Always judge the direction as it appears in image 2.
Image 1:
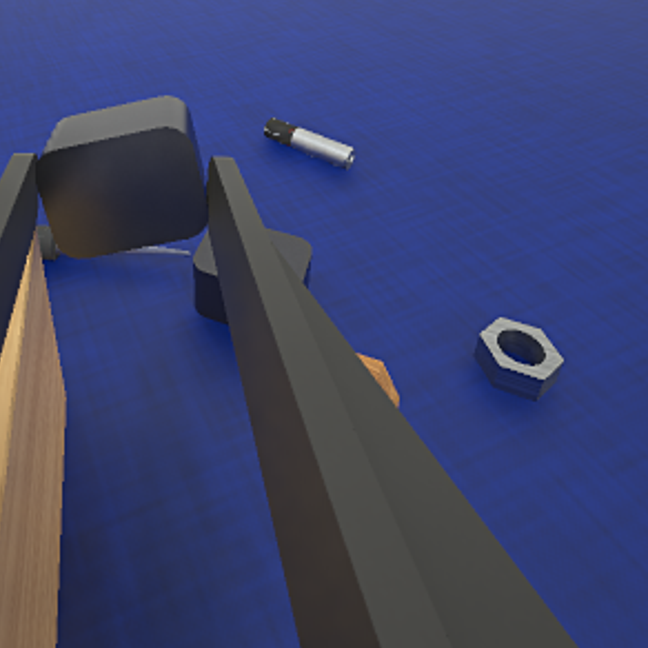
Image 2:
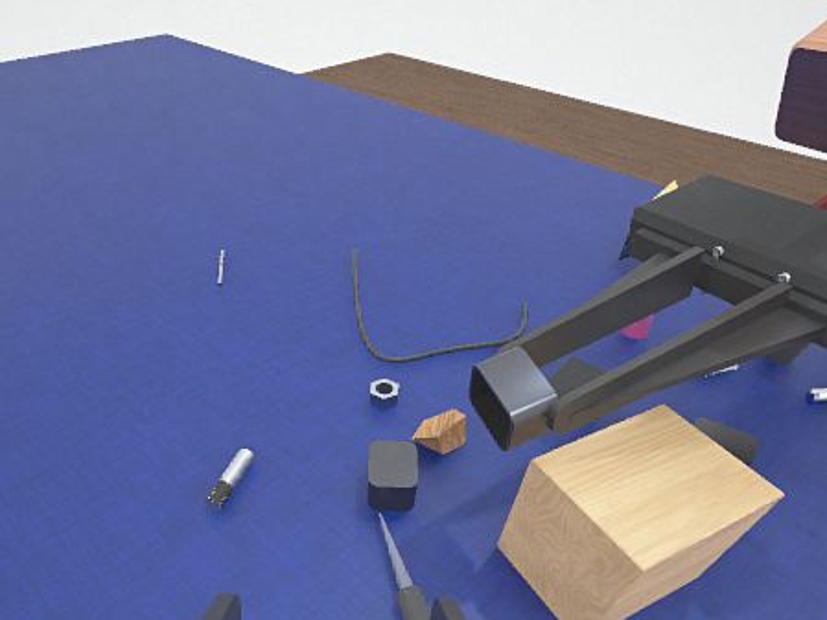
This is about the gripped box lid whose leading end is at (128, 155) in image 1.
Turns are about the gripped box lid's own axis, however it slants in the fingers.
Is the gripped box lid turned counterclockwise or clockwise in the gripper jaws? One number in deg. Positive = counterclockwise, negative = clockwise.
-15.6
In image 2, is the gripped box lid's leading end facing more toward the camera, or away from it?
toward
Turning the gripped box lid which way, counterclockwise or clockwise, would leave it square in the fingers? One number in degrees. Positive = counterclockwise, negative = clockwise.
15.6
